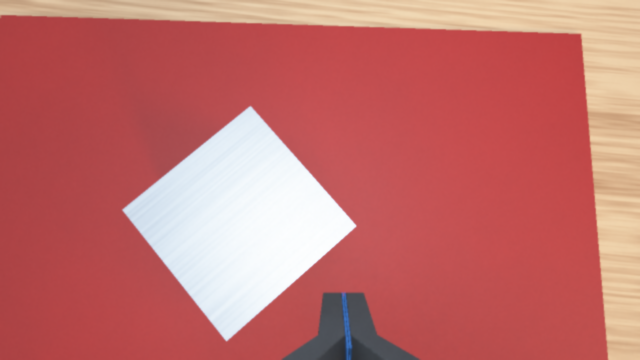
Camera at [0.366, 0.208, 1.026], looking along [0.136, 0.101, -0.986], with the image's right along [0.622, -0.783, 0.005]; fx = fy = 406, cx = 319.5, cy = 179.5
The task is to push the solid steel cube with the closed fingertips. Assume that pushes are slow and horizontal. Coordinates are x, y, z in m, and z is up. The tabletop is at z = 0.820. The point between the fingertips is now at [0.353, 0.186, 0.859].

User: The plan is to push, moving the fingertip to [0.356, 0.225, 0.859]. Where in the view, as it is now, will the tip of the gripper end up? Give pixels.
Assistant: [270, 241]

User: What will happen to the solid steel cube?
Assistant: It slides along with almost no turn.

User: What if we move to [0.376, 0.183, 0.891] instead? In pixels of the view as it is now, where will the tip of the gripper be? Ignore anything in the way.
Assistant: [398, 273]
